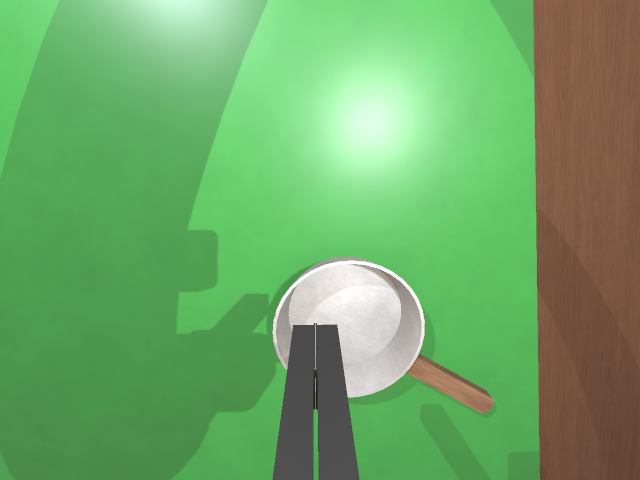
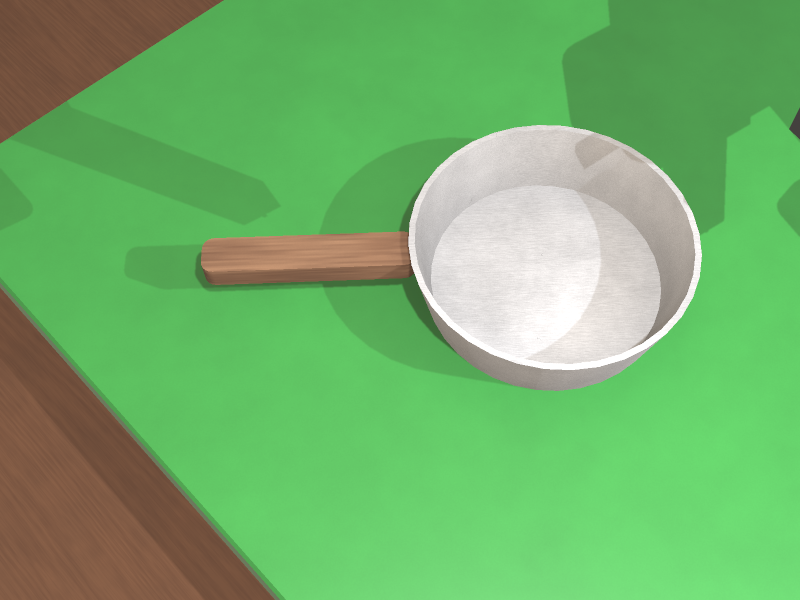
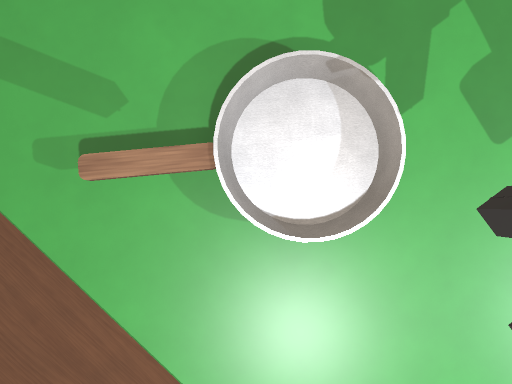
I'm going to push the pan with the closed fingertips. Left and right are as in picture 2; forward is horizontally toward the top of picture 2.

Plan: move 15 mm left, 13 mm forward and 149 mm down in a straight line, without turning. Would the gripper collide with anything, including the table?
No.
